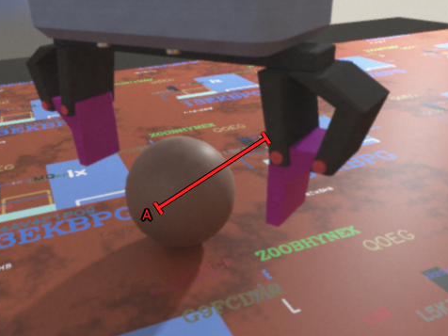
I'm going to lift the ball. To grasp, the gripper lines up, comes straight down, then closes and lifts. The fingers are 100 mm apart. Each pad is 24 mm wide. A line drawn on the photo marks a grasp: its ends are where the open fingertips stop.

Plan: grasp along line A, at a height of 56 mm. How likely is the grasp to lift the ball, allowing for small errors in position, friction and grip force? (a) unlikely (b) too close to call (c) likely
a
